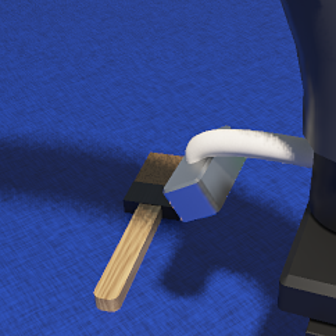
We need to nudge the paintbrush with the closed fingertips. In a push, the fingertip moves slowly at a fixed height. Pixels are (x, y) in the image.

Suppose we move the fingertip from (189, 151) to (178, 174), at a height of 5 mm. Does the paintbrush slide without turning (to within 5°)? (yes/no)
yes
